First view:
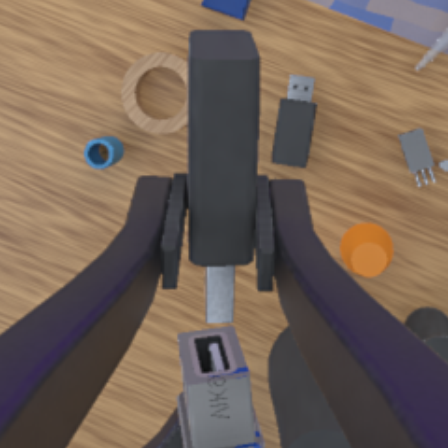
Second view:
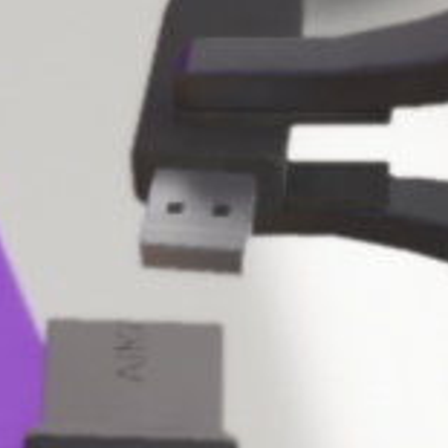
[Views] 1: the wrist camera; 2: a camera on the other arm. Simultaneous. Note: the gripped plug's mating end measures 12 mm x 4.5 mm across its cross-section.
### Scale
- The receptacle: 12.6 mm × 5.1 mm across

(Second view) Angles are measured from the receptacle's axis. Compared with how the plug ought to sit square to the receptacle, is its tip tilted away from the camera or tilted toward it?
Toward it
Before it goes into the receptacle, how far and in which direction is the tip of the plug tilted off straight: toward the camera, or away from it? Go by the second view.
5° toward the camera
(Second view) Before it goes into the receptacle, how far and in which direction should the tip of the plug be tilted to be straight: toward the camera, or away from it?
5° away from the camera
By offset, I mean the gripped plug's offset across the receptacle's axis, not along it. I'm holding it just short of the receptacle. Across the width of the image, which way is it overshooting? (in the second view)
To the right.
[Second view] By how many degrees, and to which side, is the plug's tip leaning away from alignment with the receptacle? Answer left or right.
8 degrees, left
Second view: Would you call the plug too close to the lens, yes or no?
No
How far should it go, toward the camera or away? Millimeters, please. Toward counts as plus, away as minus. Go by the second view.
+1.6 mm
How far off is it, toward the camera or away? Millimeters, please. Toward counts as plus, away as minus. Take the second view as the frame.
-1.6 mm
